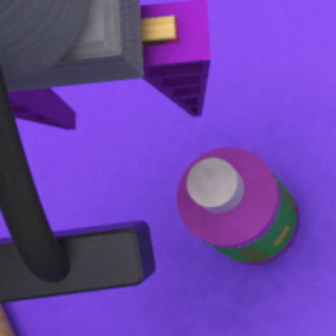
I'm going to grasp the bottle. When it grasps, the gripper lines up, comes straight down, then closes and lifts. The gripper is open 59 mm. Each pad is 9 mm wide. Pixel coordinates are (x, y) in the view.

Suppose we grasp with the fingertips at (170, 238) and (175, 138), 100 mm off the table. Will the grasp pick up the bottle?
No
